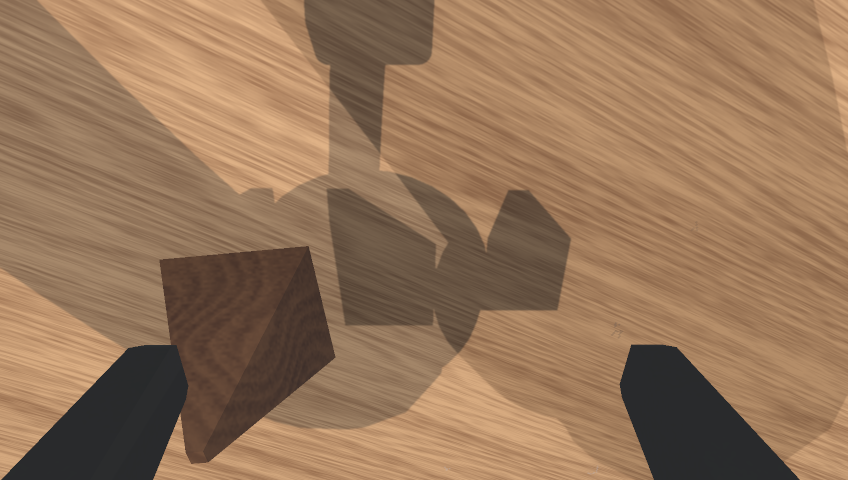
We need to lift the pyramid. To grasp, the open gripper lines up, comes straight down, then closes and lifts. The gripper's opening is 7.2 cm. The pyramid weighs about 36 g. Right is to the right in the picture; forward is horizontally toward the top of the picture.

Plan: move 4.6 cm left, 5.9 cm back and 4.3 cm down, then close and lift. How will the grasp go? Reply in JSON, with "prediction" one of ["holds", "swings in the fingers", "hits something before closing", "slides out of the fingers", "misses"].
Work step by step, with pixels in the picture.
Open fingertips: (120, 411) and (374, 410)
Their height above the table: 4.9 cm
Way in: clear.
The fingers overlap it by 1.3 cm from their tips.
Width at the pads: 1.4 cm
Once gripped, the pads press on it about 20° from head-on.
Weight: about 36 g
Center of mass: (240, 343), 0.3 cm horizontally from the middle of where it's gripped
The pads can hold that.
Answer: {"prediction": "holds"}
